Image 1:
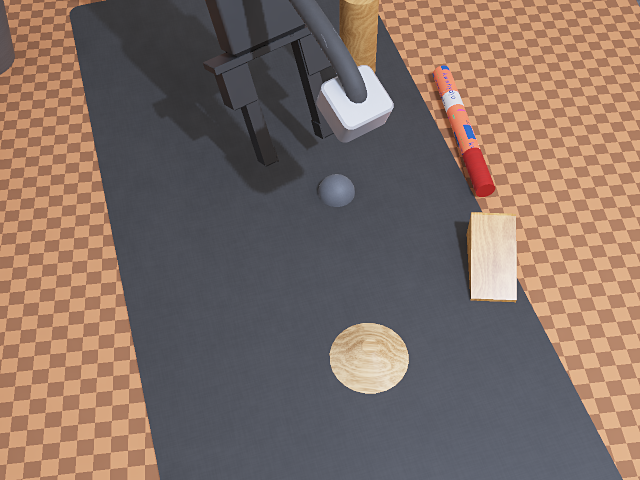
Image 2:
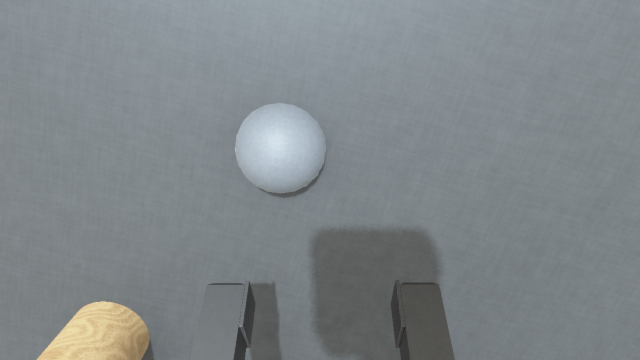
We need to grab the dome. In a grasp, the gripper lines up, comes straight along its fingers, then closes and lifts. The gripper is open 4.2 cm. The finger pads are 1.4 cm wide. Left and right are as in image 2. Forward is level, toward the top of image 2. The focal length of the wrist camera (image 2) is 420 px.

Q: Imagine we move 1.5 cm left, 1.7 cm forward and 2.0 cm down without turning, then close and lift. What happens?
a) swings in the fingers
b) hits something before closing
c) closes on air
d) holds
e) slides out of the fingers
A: c

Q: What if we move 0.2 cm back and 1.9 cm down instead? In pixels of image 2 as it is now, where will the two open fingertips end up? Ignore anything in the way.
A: [262, 262] and [384, 262]

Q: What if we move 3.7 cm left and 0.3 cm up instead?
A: [128, 295] and [269, 295]

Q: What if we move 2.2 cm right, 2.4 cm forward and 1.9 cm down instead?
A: [325, 195] and [456, 194]
